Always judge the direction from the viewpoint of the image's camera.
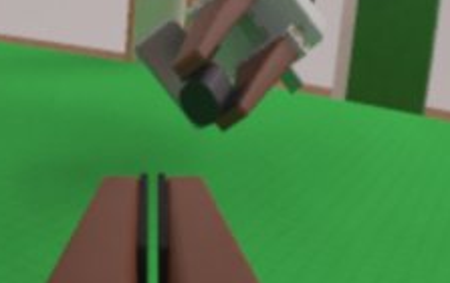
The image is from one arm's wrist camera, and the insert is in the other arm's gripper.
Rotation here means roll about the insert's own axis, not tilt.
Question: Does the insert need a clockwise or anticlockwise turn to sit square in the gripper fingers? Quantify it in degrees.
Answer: anticlockwise, 8 degrees
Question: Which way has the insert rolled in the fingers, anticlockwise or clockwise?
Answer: clockwise
